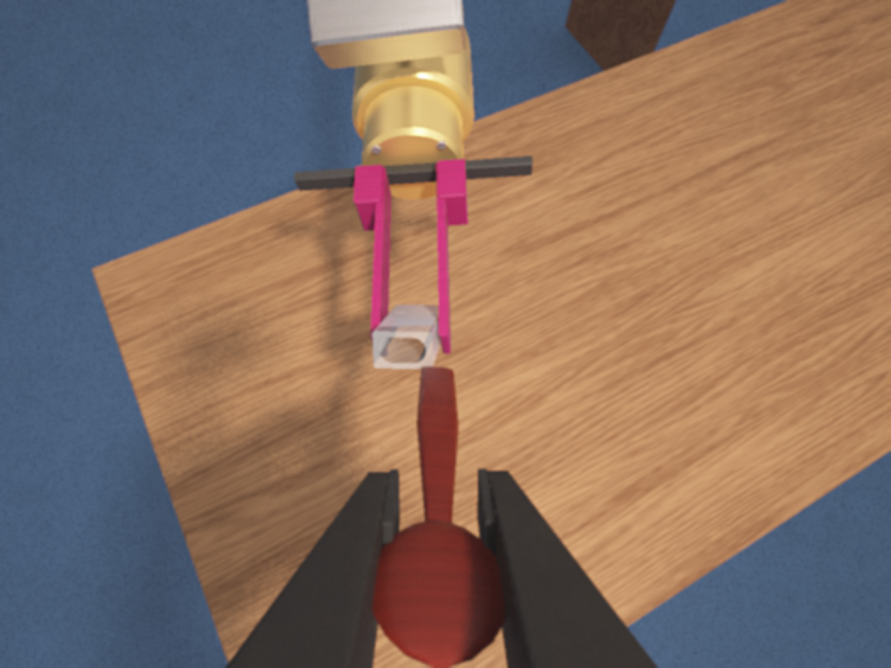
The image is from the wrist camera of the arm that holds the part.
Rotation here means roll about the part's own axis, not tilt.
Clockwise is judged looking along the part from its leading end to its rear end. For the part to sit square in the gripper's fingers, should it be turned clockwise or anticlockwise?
clockwise
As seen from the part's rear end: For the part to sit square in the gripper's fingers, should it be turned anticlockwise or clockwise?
anticlockwise
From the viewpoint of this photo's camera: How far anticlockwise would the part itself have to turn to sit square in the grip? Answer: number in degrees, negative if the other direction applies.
6
